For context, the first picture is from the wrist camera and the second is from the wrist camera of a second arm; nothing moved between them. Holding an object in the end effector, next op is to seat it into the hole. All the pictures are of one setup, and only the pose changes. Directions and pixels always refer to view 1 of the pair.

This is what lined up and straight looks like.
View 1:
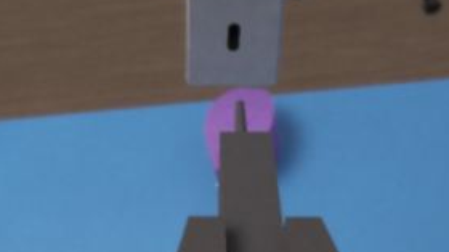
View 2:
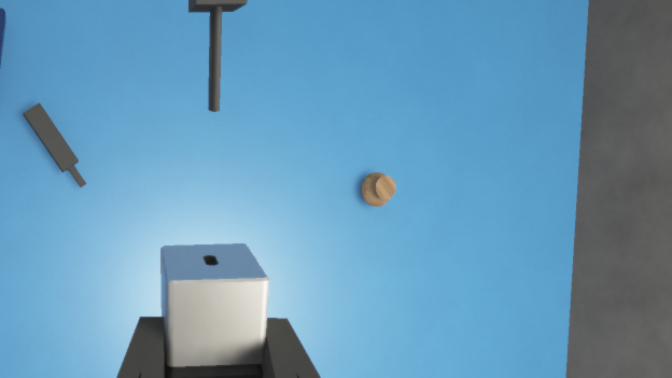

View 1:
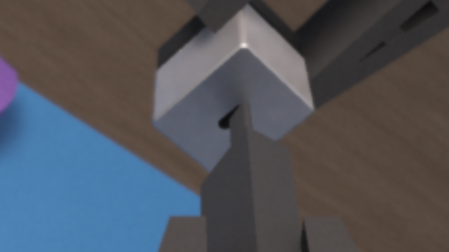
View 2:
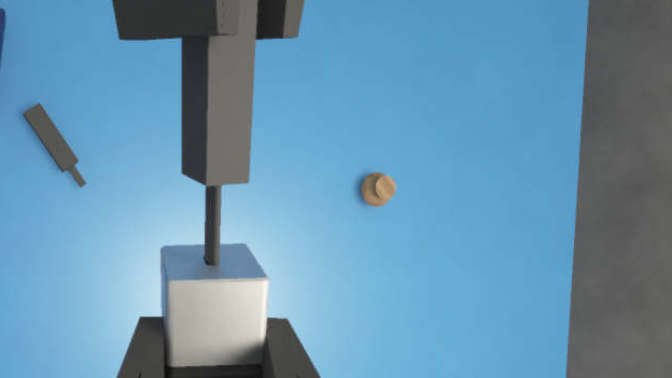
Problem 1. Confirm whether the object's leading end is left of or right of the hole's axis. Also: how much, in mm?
1.0 mm right

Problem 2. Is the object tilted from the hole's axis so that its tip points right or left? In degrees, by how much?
0°

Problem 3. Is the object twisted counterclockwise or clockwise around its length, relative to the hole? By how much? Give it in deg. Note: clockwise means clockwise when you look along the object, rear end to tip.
14° counterclockwise
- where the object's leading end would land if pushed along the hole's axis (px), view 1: [239, 111]
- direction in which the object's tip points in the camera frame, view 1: [0.02, -0.63, 0.77]
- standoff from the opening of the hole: 0.2 mm

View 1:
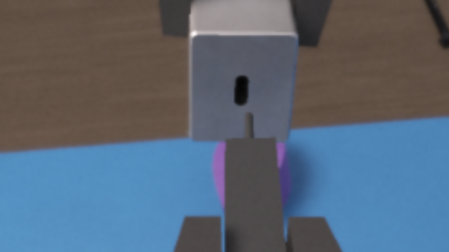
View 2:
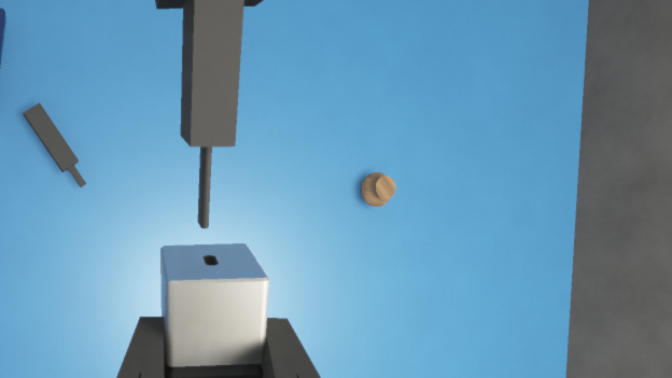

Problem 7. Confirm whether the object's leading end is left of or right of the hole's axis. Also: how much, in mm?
0.7 mm right

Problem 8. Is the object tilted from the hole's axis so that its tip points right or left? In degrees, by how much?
1° right

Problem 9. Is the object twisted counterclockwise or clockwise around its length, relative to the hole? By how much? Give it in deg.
3° counterclockwise
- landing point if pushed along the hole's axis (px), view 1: [247, 106]
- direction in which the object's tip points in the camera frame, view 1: [0.05, -0.58, 0.81]
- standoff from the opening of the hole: 5.3 mm

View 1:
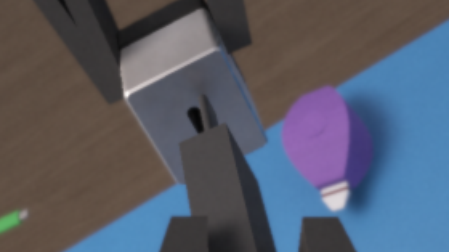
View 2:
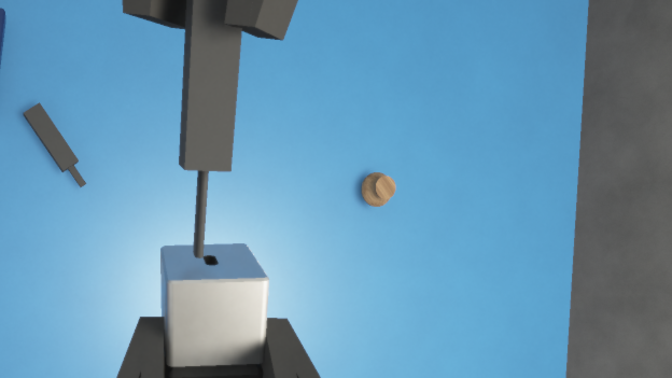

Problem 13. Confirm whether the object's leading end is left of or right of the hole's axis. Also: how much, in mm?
1.8 mm right

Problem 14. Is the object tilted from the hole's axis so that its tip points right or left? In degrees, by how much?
2° right

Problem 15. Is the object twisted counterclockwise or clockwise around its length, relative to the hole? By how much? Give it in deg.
0°
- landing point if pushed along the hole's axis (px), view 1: [205, 99]
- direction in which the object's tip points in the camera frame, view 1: [-0.10, -0.66, 0.74]
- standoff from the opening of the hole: 1.9 mm

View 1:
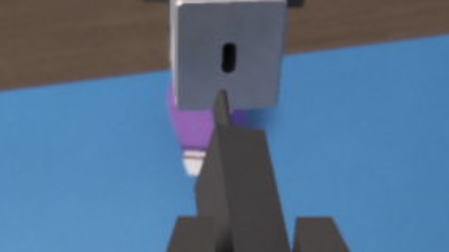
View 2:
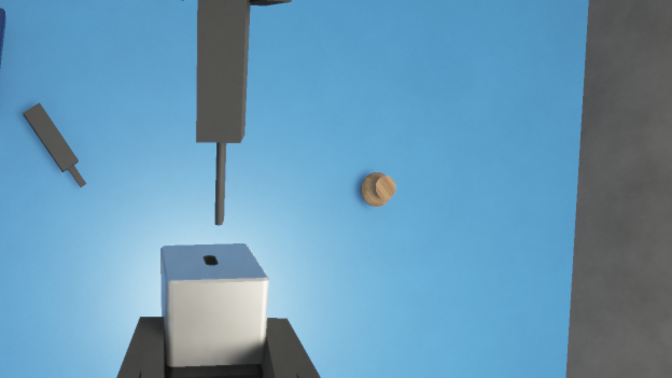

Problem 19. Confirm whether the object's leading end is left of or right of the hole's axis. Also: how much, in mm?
2.5 mm left

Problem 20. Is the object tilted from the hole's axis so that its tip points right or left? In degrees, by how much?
0°

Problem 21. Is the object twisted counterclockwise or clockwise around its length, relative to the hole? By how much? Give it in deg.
13° clockwise
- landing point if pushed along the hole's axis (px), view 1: [215, 80]
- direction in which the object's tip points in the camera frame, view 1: [-0.05, -0.68, 0.73]
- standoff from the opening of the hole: 5.4 mm
